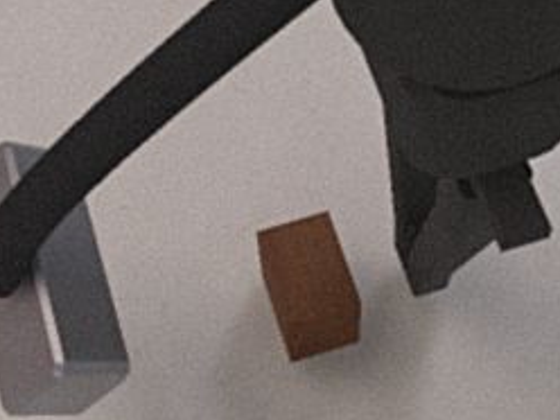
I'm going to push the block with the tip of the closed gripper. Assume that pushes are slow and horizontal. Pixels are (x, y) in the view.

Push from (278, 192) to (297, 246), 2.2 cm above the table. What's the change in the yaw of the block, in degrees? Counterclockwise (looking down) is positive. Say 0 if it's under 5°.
0
